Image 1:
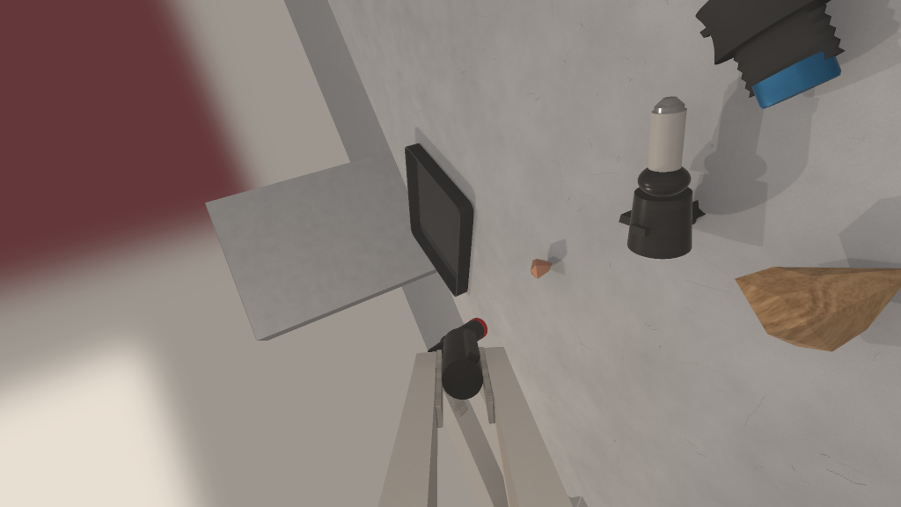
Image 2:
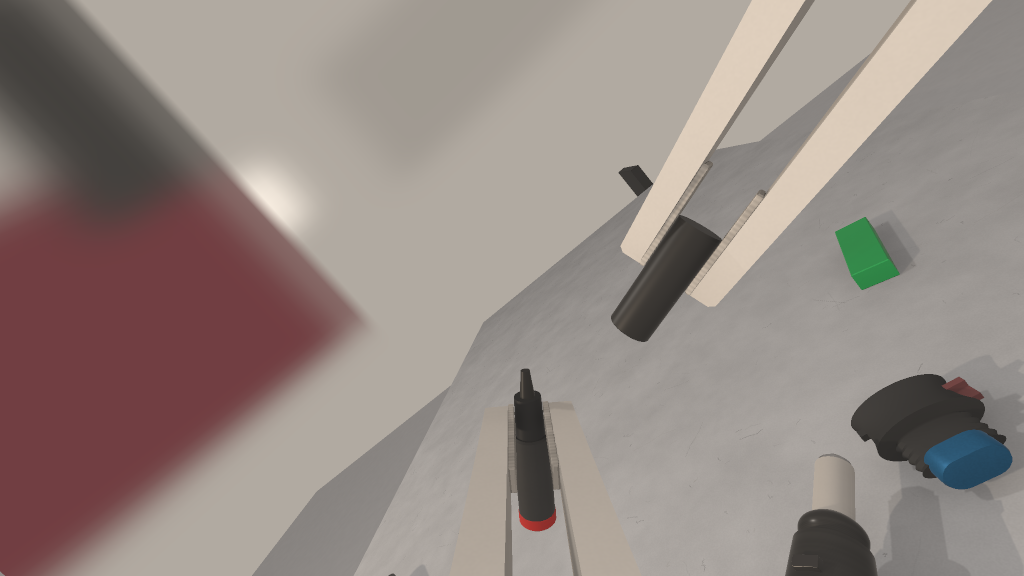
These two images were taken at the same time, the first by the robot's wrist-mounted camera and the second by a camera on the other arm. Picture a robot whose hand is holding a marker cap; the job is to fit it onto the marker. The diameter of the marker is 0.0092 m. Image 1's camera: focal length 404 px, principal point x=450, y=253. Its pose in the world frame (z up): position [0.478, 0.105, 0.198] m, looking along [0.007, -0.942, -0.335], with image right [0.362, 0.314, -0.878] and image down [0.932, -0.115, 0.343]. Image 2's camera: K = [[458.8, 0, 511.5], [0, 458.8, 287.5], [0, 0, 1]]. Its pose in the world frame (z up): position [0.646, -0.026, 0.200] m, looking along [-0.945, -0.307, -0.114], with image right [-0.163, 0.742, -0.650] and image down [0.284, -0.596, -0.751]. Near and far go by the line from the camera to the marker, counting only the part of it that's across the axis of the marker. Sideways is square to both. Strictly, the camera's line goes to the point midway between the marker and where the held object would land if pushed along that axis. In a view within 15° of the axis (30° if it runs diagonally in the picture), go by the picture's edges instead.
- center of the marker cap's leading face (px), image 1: x=459, y=343
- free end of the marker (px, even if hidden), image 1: x=423, y=363
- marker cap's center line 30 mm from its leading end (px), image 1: x=461, y=373
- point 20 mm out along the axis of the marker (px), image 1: x=394, y=381
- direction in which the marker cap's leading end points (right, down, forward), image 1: [0.00, -0.10, 1.00]
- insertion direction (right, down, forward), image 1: [0.55, -0.16, 0.82]
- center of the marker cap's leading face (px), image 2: x=629, y=328
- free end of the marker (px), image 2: x=525, y=370
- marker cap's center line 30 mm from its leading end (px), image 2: x=688, y=244
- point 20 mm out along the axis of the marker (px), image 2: x=519, y=306
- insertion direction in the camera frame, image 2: [0.09, 0.97, 0.22]
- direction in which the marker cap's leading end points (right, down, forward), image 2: [-0.44, 0.80, 0.41]
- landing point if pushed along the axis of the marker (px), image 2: x=630, y=358
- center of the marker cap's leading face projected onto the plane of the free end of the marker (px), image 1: x=471, y=335

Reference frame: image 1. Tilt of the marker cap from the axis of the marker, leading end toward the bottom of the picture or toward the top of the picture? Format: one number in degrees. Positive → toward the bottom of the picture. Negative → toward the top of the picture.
-16

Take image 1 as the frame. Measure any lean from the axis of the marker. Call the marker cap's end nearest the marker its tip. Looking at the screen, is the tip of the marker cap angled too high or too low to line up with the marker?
Too high

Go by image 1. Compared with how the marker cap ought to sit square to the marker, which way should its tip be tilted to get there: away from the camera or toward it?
Toward it

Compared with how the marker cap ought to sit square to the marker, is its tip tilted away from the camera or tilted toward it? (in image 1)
Away from the camera

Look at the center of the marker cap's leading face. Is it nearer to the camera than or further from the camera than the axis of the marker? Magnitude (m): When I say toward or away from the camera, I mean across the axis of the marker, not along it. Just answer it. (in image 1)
nearer, 0.032 m

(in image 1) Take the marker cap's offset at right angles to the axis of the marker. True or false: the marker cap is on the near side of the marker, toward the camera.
True

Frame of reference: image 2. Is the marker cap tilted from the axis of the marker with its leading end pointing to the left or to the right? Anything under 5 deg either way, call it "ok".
left
